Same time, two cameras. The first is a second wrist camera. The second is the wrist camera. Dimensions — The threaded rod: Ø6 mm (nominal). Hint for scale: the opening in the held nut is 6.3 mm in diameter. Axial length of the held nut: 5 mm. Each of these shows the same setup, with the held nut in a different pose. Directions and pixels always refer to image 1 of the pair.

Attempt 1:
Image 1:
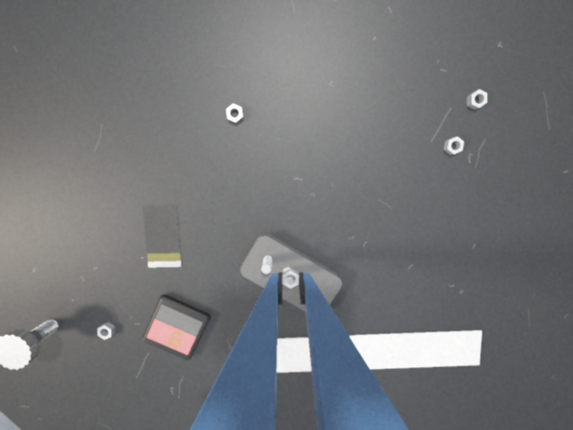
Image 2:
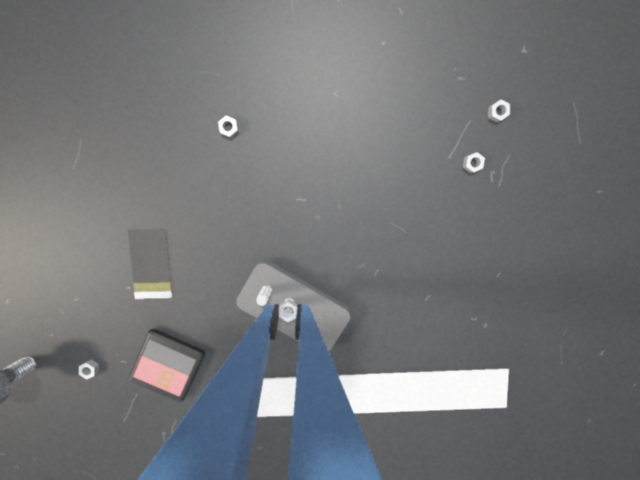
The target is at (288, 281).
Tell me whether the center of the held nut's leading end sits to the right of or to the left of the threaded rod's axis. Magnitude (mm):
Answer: 1.7 mm right

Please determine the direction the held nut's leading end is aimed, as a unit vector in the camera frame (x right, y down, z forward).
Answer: [0.03, -0.16, 0.99]

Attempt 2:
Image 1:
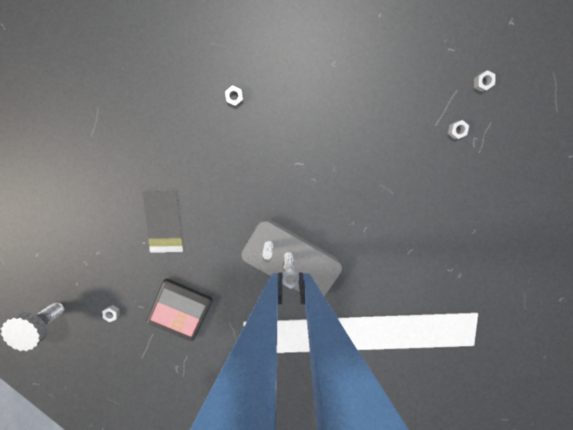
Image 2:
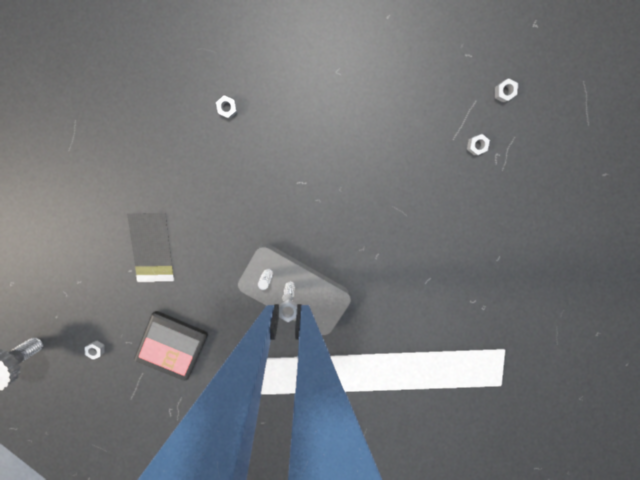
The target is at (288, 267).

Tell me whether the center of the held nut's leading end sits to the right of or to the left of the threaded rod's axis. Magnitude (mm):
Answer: 0.6 mm right

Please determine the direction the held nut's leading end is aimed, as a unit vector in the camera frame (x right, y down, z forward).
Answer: [0.00, -0.11, 0.99]

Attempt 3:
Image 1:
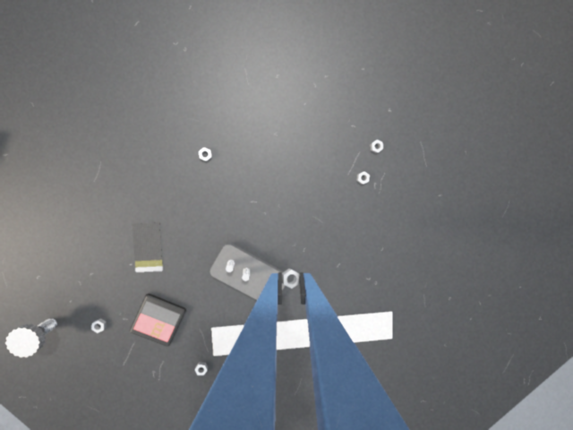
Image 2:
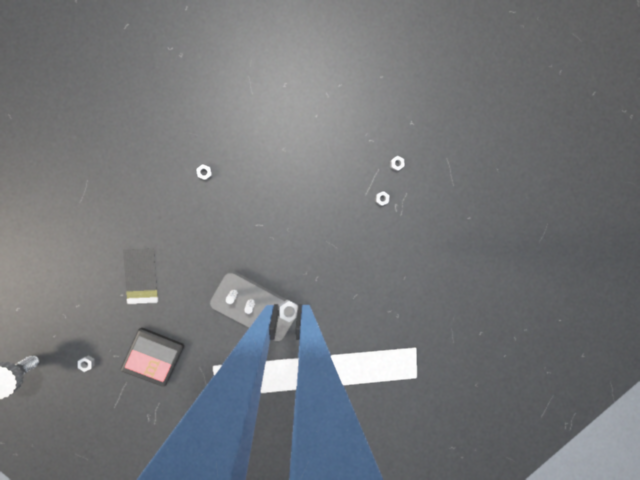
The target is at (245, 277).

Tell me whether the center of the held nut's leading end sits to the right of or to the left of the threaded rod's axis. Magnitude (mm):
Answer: 30.4 mm right

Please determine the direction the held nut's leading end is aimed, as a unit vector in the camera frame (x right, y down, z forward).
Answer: [-0.27, 0.00, 0.96]

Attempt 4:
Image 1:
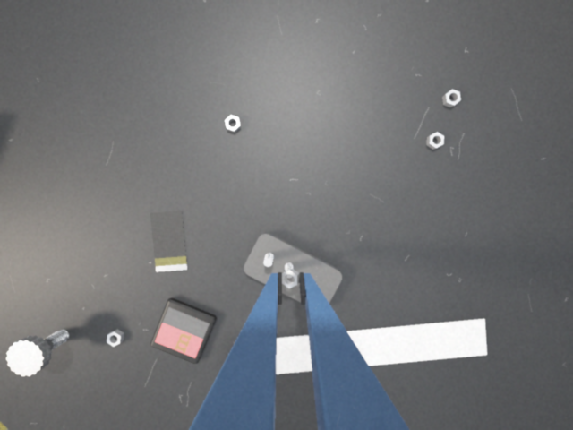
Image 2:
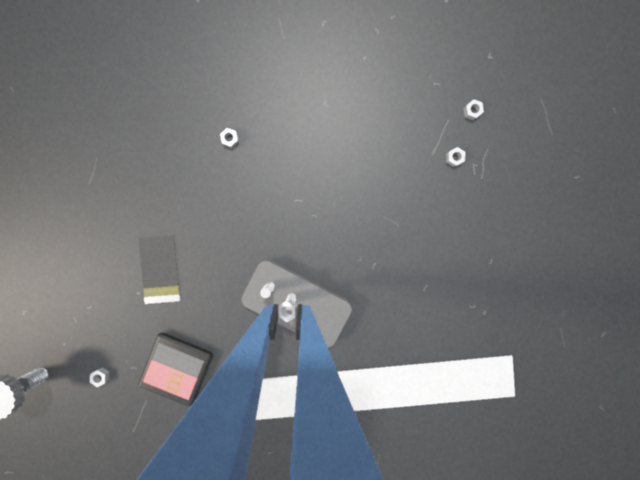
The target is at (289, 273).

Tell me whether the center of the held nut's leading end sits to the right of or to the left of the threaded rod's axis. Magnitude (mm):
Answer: 1.3 mm right

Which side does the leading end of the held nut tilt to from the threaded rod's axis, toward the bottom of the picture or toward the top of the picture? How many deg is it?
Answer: 1° up

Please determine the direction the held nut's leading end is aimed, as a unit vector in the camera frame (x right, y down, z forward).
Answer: [0.33, -0.08, 0.94]

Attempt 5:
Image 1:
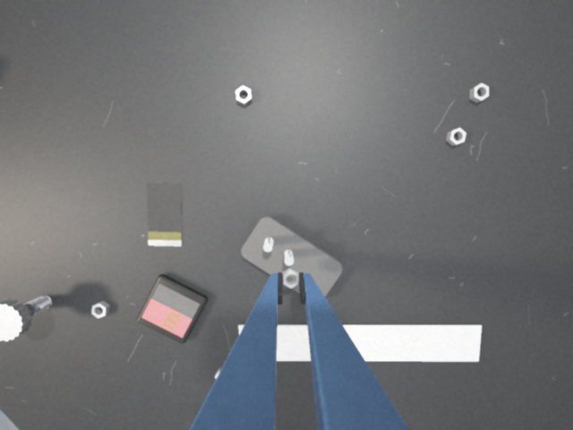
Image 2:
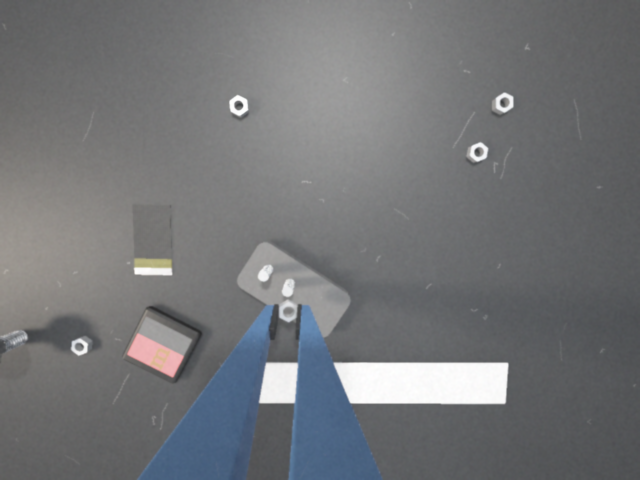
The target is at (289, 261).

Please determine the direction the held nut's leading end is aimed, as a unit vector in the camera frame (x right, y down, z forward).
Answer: [-0.17, -0.10, 0.98]

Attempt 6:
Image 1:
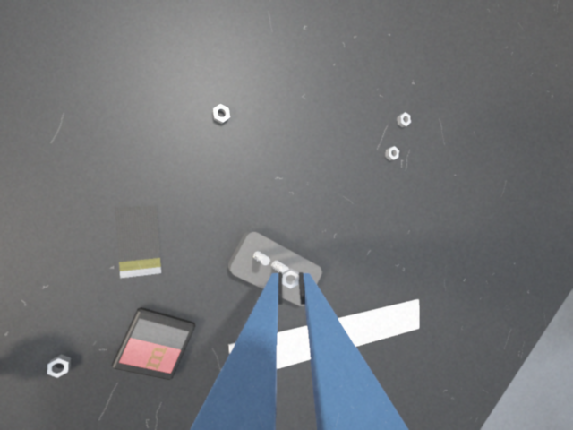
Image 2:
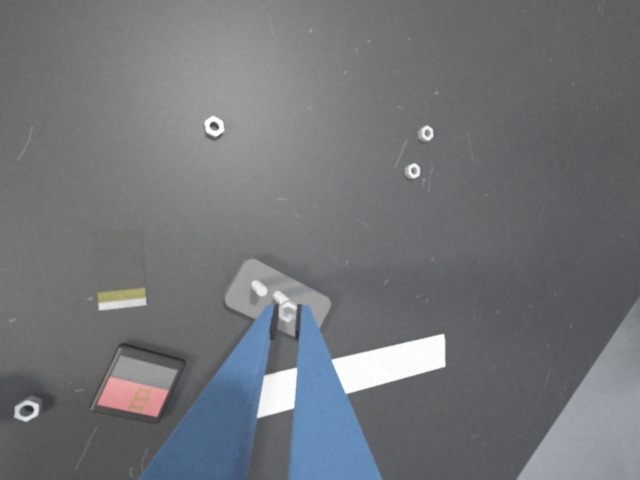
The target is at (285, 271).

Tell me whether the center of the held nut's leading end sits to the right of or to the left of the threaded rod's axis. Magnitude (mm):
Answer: 1.3 mm left

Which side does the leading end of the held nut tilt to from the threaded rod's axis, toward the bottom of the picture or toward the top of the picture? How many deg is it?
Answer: 5° up

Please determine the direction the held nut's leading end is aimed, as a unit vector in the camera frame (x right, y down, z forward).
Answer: [0.00, -0.16, 0.99]
